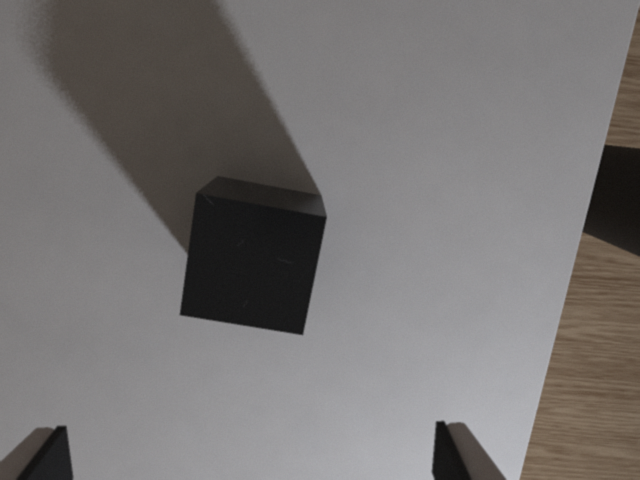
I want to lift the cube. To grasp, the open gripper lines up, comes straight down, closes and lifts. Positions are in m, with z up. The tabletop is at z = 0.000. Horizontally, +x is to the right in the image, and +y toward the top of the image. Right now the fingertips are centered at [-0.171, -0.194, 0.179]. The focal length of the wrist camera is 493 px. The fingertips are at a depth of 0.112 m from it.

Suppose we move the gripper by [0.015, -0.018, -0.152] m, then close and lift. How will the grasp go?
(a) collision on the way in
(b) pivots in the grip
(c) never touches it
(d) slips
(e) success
a
